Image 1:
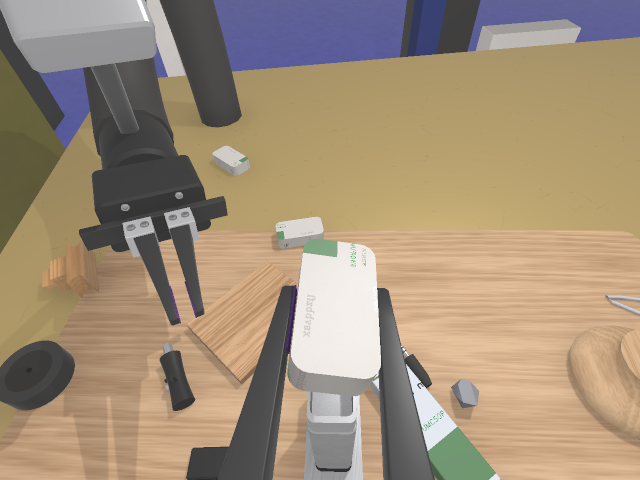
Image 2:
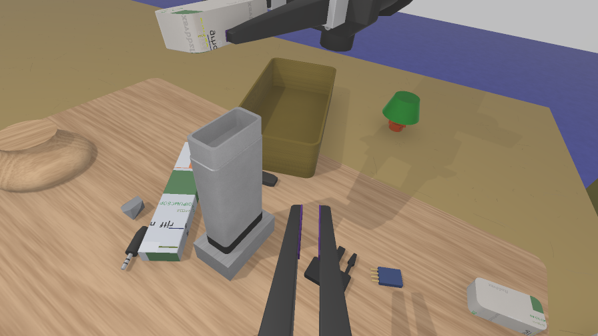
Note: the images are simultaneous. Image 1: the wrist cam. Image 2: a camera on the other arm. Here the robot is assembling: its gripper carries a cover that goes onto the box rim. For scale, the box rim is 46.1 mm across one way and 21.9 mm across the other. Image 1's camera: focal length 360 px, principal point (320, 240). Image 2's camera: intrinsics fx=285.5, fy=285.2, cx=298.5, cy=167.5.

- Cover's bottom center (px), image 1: (330, 321)
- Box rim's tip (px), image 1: (331, 370)
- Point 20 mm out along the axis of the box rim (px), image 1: (331, 352)
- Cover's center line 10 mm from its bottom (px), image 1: (335, 307)
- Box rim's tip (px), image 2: (226, 126)
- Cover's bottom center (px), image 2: (221, 37)
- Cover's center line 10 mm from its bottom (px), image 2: (216, 15)
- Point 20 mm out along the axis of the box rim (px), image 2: (223, 97)
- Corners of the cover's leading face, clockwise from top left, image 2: (161, 48), (237, 25), (273, 28), (199, 54)
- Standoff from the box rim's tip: 52.2 mm
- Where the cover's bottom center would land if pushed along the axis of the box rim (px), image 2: (229, 124)
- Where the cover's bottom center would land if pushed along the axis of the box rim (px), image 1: (332, 376)

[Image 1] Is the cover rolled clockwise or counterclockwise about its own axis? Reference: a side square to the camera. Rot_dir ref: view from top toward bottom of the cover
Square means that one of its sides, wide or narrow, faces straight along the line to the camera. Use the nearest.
Counterclockwise

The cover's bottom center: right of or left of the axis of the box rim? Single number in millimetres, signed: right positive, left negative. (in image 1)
+0.2

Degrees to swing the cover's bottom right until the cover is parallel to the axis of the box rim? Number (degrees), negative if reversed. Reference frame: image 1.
+10

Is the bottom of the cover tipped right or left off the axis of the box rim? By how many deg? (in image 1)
10° left

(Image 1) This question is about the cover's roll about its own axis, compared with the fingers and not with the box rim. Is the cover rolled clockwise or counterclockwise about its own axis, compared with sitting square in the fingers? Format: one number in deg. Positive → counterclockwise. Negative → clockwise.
0

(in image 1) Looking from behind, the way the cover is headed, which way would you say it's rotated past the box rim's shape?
Clockwise.

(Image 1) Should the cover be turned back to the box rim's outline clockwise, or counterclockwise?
counterclockwise

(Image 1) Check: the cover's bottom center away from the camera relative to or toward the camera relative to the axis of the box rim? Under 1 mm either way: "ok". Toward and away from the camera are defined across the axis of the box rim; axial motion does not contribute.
Toward

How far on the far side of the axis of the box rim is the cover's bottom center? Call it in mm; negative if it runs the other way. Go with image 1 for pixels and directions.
-2.9

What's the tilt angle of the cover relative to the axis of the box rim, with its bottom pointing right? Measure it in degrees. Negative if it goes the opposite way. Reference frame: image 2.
+7
